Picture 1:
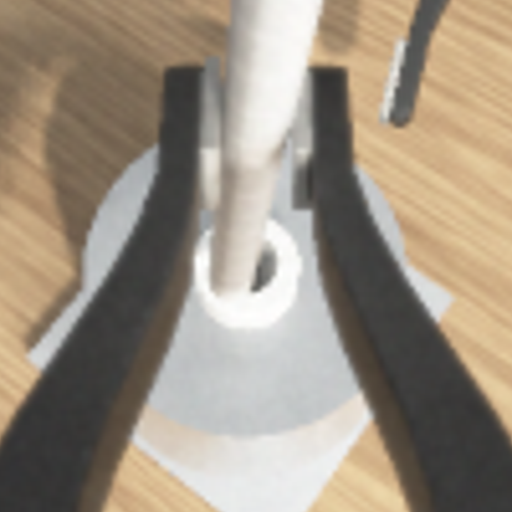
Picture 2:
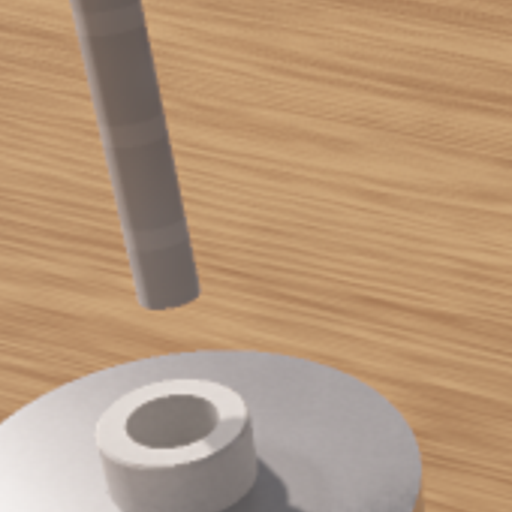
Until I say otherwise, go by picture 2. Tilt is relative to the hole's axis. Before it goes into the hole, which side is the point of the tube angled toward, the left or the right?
It's angled toward the right.

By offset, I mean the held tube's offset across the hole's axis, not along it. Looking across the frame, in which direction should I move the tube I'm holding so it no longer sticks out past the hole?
To the left.

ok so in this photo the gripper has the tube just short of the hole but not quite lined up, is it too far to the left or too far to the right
too far to the right

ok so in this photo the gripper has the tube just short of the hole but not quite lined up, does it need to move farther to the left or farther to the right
farther to the left

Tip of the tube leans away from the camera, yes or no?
No

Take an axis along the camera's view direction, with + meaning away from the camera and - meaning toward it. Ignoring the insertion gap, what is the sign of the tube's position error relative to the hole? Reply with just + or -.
+

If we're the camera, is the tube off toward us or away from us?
away from us

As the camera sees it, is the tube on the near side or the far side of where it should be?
the far side
